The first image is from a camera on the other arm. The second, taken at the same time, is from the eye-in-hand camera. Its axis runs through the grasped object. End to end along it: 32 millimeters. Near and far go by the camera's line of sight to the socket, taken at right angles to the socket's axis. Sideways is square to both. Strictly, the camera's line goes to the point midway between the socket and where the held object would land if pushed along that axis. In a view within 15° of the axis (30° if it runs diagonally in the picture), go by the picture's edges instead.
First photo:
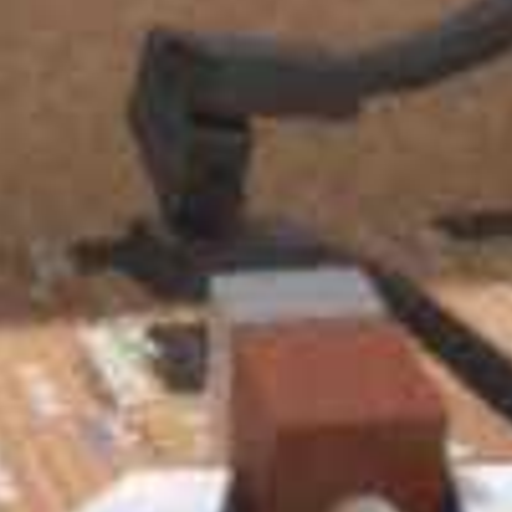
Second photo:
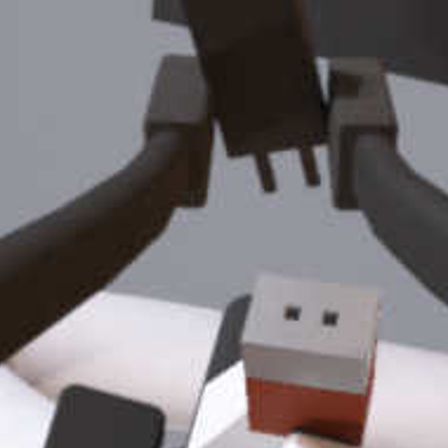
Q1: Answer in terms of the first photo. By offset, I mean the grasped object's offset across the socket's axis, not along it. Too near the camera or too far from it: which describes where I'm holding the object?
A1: Too near the camera.
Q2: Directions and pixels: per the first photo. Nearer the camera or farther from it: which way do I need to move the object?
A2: Farther from it.
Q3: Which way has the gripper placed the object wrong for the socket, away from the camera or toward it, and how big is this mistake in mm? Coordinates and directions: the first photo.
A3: Toward the camera, 1.5 mm.
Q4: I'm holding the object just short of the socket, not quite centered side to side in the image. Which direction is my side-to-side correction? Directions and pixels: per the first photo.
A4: Leftward.
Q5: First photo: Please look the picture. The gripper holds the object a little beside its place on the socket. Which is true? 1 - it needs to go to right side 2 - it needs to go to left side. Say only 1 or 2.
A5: 2
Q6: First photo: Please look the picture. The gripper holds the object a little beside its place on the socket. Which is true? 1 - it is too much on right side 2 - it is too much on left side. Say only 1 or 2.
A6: 1
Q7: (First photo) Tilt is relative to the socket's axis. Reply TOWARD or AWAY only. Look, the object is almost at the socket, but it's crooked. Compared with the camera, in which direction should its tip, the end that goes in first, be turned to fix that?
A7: TOWARD
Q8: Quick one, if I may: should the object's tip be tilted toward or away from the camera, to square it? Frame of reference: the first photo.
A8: Toward
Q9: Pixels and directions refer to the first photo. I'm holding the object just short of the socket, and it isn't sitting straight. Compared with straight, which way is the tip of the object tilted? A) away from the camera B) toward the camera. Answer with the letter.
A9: A
